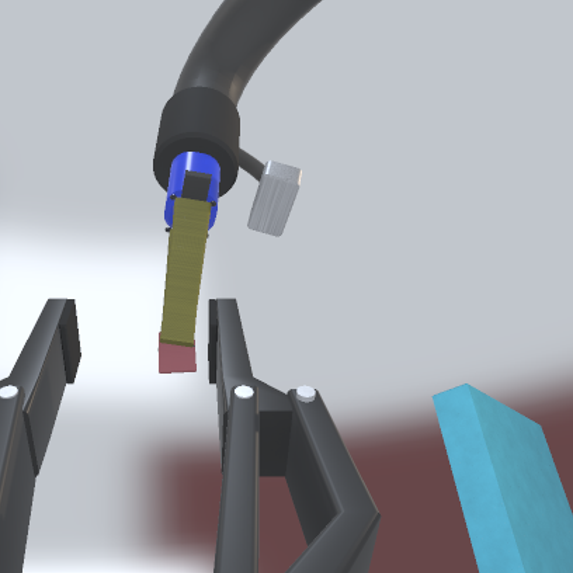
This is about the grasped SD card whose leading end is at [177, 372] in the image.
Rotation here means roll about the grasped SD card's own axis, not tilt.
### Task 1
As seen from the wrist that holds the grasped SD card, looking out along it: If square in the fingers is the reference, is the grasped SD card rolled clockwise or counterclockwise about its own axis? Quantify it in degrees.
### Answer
10.4 degrees clockwise
